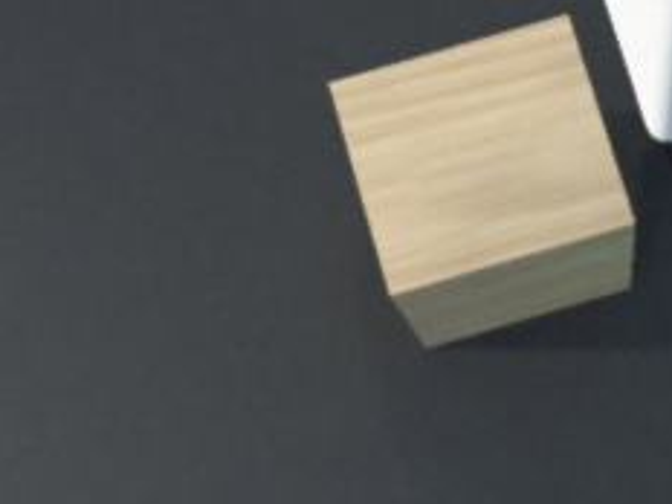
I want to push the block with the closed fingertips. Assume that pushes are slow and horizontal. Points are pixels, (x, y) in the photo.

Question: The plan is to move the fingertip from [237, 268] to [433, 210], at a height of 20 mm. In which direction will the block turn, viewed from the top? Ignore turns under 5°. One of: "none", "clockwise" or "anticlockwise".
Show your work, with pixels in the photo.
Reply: In the photo, it goes mostly right.
The center of mass is at [491, 194].
The push's line passes through the center of mass.
Pushing right, through the center of mass, slides it with almost no turn.
Answer: none
